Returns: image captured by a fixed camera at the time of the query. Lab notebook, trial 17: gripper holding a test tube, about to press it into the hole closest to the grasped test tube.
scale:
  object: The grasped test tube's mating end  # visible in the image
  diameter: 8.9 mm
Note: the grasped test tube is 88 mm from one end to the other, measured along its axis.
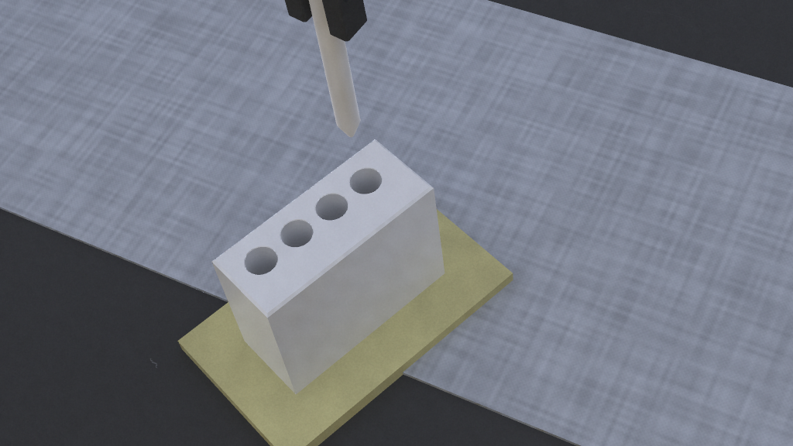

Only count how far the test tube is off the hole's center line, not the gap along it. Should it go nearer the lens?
No

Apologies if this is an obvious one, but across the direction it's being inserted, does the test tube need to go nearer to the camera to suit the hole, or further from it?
further

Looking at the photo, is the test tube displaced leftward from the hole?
Yes

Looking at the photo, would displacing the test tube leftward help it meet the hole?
No
